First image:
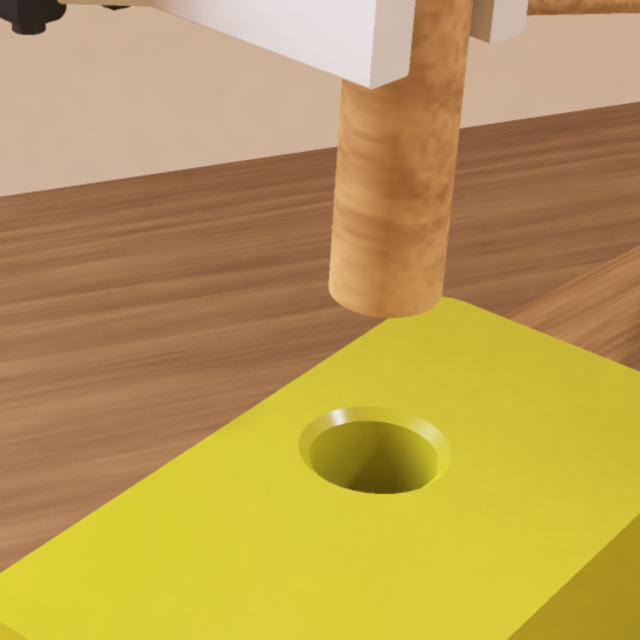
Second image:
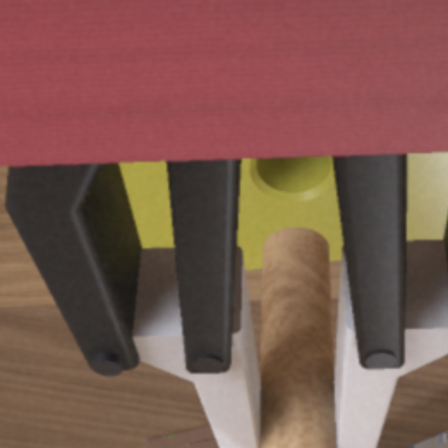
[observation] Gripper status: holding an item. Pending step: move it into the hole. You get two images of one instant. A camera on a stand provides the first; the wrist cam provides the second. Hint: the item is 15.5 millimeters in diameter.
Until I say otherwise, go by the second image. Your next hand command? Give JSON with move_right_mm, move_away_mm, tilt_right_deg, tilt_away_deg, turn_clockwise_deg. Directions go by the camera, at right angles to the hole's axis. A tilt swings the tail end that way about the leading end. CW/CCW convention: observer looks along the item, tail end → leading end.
{"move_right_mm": -0.1, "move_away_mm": 0.9, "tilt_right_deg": 1, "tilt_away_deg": 0, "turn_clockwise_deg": 0}

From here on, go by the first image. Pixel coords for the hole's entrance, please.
(374, 448)

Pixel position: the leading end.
(385, 288)

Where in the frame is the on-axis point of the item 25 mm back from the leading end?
(399, 120)

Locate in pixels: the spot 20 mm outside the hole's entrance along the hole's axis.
(386, 329)

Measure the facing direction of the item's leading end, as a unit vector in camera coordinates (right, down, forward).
[-0.02, 0.84, 0.55]

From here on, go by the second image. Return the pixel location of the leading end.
(296, 250)

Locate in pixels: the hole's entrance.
(293, 169)

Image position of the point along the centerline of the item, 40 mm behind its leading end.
(297, 403)

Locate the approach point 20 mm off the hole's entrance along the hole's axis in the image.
(295, 232)

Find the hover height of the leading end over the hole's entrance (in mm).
26 mm

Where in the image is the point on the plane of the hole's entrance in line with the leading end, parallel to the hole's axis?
(294, 167)

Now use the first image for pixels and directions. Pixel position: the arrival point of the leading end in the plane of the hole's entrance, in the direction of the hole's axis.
(370, 445)

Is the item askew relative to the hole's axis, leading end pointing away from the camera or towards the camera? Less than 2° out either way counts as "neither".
neither
